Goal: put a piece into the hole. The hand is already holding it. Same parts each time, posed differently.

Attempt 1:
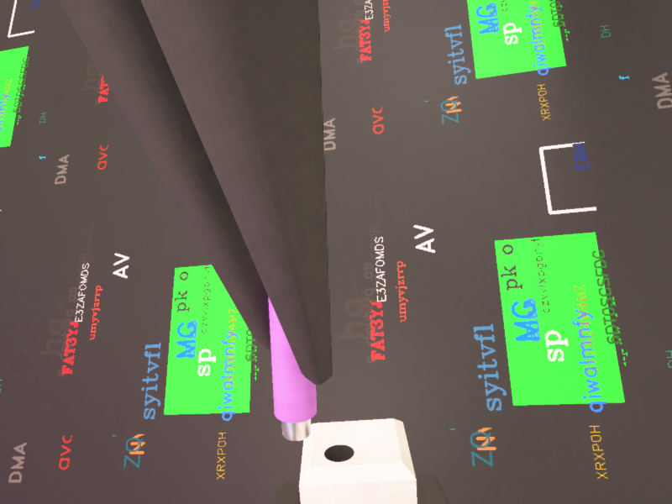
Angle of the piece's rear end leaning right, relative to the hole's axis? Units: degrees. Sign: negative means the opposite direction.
2
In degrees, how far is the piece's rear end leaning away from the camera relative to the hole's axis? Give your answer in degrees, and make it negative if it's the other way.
-2

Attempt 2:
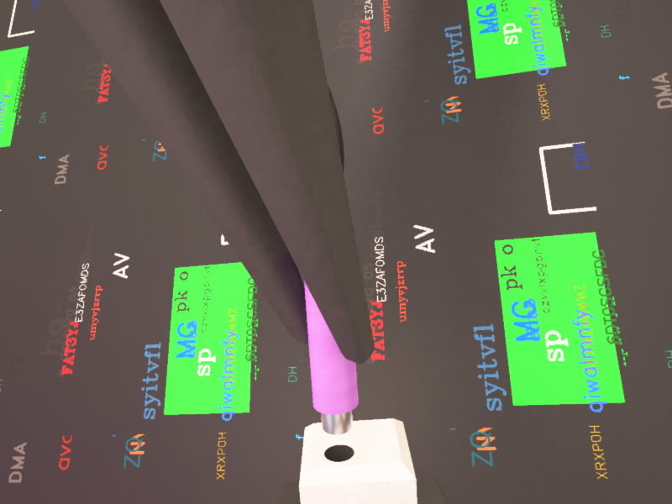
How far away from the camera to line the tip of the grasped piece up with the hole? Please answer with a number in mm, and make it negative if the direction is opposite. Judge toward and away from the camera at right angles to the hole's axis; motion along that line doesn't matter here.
7
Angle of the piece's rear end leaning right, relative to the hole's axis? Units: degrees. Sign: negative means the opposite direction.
0
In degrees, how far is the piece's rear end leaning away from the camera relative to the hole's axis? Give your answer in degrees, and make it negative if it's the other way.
0
